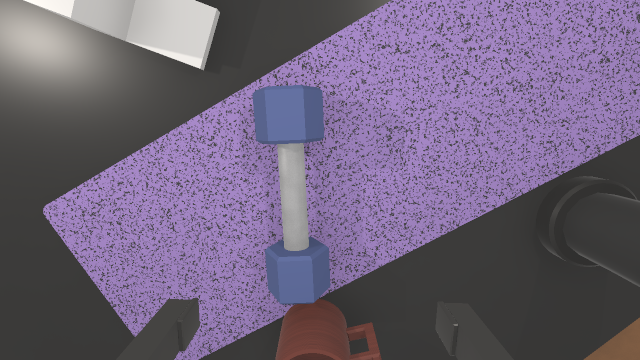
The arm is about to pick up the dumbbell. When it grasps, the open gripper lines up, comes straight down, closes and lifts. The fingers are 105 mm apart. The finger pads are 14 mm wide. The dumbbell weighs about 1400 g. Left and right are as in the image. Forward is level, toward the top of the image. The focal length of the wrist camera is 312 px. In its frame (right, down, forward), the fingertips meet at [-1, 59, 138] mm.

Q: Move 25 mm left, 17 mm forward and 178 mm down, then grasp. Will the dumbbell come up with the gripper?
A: Yes

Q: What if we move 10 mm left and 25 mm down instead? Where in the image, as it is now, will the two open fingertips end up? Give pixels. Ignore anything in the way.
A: [198, 283] and [400, 286]

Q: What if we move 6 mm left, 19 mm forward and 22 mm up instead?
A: [157, 299] and [445, 303]

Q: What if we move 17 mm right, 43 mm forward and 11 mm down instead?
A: [238, 210] and [469, 214]
